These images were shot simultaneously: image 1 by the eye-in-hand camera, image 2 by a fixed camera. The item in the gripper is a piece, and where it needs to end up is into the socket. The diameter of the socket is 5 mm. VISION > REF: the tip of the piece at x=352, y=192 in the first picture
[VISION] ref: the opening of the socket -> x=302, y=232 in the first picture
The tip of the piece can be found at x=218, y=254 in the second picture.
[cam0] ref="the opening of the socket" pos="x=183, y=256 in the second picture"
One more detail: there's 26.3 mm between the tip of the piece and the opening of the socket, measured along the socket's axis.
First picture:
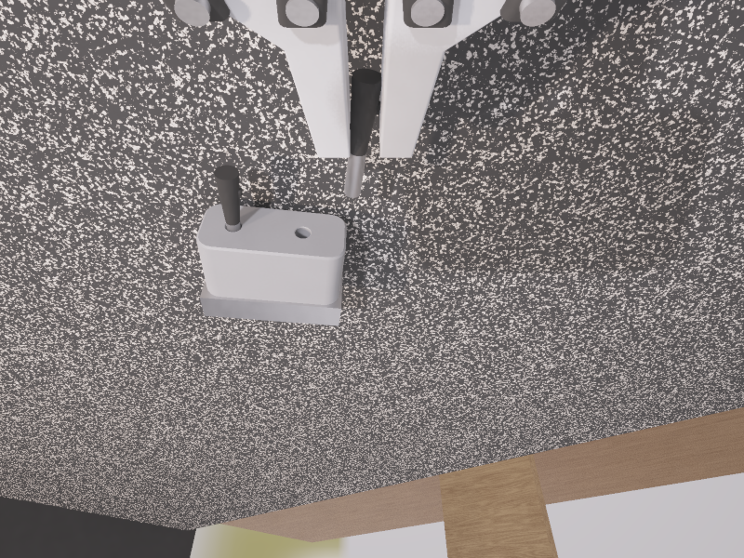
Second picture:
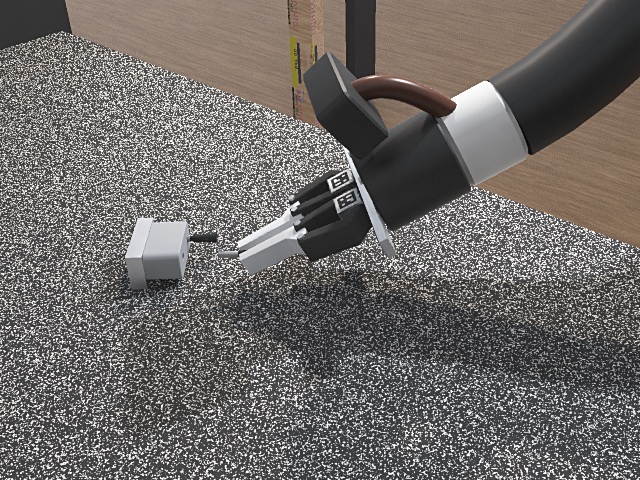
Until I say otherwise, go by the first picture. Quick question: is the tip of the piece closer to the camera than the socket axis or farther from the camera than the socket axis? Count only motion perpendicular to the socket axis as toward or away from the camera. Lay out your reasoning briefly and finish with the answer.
The first picture: leading end at x=352, y=192, socket at x=302, y=232
The second picture: leading end at x=218, y=254, socket at x=183, y=256
Let g be the gap along the axis, d the offset away from the first picture's camera, and s the offset to the right in the first picture
s ≈ 13.3 mm
In the first picture it looks 11.1 mm out along the axis: 0.71 g + 0.7 d - 0.05 s = 11.1
In the second picture it looks 23.0 mm out along the axis: 0.98 g + 0.1 d - 0.14 s = 23.0
Solving: g = 26.4 mm, d = -10.0 mm
Answer: closer
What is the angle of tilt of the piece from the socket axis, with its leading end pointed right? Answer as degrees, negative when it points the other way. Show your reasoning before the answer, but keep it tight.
Leading end at x=352, y=192
30 mm back along its center line: x=367, y=83
If it were straight, that would be at x=367, y=83
The difference has a component of 0.7 px left
At about 4.66 px/mm, that's 0.7 / 4.66 = 0.2 mm
Its tail end leans asin(0.2 / 30) = 0° that way
Answer: 0
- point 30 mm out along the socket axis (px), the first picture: x=305, y=153
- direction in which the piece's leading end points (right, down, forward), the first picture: [-0.13, 0.65, 0.75]
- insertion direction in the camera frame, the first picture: [-0.13, 0.65, 0.75]
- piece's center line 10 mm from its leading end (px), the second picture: x=233, y=254
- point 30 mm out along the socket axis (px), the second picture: x=227, y=255
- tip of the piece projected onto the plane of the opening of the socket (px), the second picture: x=178, y=256
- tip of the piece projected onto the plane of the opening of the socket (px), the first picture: x=342, y=259
